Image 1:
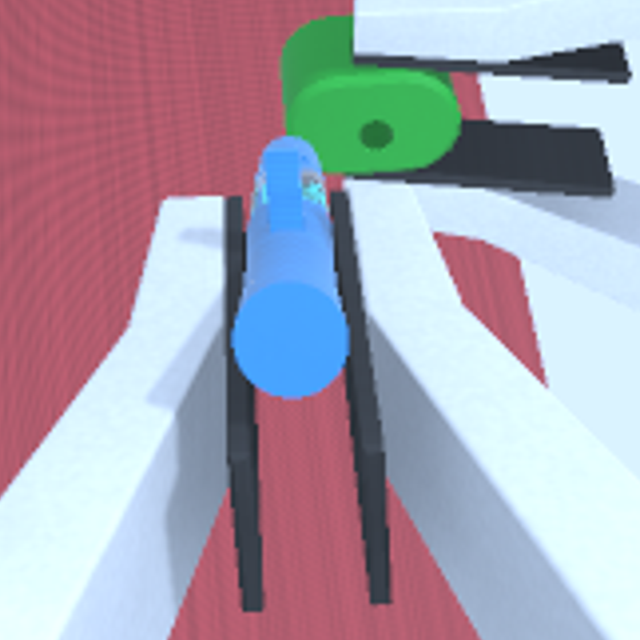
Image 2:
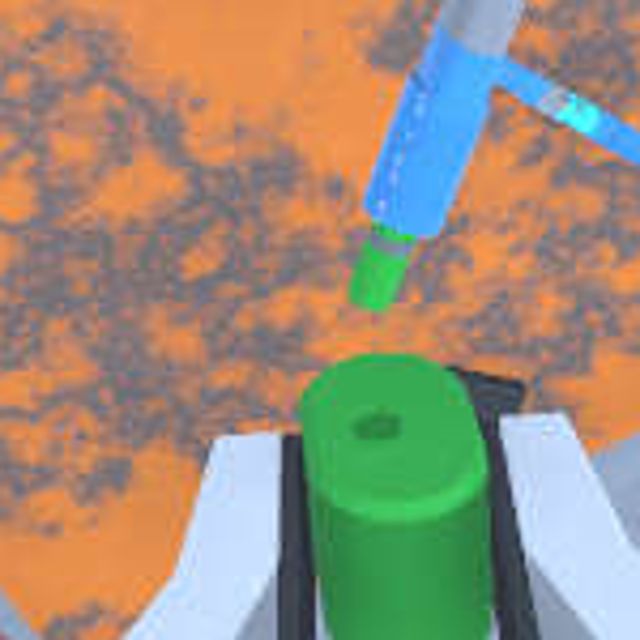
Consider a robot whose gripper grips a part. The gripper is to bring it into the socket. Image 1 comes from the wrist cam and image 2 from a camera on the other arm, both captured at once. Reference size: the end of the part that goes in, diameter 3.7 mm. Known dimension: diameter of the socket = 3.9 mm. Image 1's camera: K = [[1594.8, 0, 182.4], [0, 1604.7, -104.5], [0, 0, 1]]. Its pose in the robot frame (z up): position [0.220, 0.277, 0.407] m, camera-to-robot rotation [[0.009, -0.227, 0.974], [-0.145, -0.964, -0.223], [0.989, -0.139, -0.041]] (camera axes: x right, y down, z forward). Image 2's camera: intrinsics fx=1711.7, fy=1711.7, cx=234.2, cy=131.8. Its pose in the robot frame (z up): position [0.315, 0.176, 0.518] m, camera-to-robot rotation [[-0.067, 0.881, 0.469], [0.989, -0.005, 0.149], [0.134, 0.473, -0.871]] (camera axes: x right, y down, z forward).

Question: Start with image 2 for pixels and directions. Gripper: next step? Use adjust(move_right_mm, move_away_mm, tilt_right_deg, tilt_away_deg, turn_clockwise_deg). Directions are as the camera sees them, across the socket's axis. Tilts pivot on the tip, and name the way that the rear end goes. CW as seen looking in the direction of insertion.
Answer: adjust(-0.1, -10.3, -23, -3, 0)
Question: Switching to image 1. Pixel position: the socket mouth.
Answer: (376, 135)
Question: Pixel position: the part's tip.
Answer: (289, 154)
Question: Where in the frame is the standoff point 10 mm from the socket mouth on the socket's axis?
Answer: (384, 183)
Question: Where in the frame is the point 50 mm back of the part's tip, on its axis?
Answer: (289, 253)
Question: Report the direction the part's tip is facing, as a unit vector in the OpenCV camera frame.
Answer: [0.07, 0.00, 1.00]
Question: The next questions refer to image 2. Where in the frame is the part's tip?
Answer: (368, 298)
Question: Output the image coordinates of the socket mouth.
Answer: (376, 425)
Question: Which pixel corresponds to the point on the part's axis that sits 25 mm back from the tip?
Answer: (477, 17)
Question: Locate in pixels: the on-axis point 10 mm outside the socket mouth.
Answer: (368, 314)
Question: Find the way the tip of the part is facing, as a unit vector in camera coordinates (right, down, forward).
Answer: [-0.29, 0.87, 0.40]
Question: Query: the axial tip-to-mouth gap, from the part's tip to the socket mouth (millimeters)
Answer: 4.6 mm
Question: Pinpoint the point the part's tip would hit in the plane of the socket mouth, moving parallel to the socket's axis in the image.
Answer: (372, 347)
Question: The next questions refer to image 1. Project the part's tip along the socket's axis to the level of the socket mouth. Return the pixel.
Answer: (287, 133)
